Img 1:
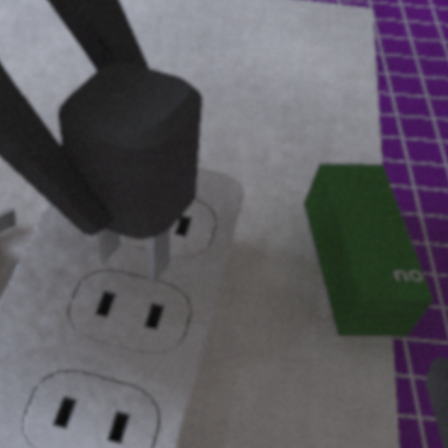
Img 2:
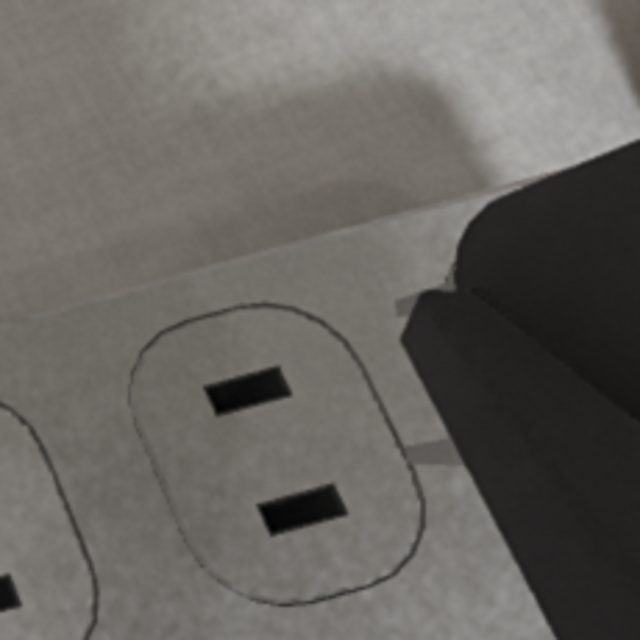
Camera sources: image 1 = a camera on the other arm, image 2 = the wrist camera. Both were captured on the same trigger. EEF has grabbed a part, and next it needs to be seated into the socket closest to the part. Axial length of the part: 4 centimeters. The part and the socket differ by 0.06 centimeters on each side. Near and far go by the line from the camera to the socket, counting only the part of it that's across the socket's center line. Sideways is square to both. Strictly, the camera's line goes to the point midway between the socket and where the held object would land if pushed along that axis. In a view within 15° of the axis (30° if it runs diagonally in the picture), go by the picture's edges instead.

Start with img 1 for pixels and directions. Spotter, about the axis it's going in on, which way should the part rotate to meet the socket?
Counterclockwise

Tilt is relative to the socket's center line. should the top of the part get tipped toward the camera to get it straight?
yes

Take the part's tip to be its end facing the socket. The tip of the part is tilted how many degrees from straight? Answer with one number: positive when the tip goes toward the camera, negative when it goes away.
+2°

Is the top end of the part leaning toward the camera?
No

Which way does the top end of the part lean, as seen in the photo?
Left

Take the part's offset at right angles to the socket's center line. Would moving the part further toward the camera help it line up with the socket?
No

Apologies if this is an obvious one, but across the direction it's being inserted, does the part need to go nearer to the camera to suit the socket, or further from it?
further
